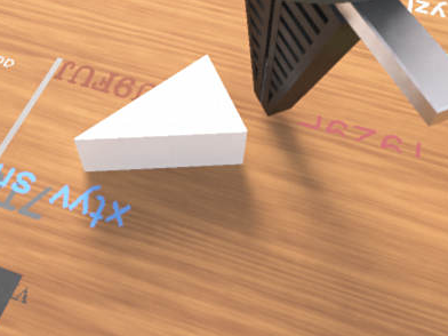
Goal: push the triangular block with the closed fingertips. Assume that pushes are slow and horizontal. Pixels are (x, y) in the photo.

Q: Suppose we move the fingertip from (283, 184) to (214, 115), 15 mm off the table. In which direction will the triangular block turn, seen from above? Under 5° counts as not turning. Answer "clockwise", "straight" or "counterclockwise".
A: counterclockwise
